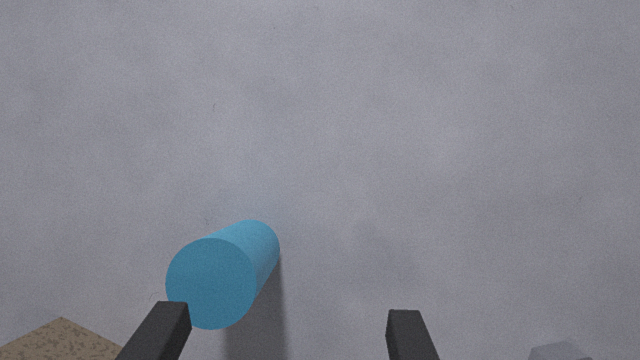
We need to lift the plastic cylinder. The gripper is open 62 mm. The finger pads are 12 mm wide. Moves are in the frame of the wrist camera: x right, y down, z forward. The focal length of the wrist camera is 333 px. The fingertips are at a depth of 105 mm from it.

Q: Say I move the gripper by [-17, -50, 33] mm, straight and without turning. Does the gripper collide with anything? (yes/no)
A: yes

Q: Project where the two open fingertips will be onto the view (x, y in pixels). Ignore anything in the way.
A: [181, 163] and [330, 168]

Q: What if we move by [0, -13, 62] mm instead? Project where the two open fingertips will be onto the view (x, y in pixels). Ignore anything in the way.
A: [238, 239] and [361, 243]

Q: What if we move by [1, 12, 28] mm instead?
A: [218, 318] and [374, 324]

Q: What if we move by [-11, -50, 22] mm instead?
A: [183, 162] and [345, 167]

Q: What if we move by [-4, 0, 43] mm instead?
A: [219, 276] and [358, 281]
